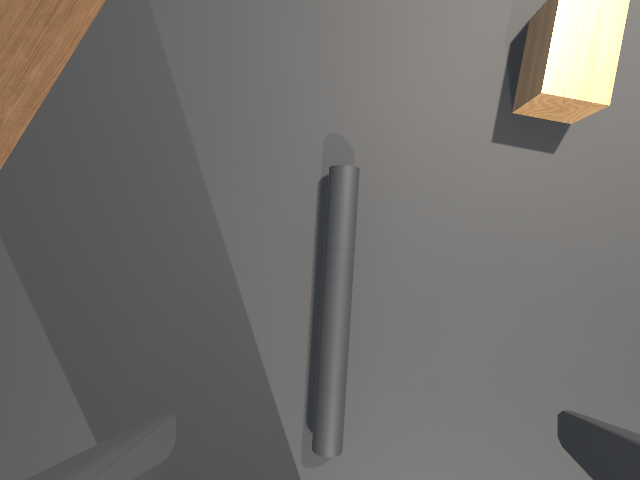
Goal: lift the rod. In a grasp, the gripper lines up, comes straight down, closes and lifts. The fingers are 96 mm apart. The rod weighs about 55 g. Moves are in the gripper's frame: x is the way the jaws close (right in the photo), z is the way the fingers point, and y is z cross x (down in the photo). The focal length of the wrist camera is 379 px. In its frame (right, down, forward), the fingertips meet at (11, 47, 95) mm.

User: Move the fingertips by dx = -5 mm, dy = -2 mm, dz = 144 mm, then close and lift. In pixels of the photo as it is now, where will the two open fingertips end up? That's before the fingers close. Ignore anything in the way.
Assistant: (256, 313) and (408, 312)

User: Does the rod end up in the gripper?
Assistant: No.
